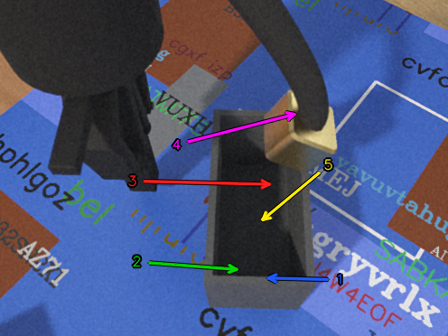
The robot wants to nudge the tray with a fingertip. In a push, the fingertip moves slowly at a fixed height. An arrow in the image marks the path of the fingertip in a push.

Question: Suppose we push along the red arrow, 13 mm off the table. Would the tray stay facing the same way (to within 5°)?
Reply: No.
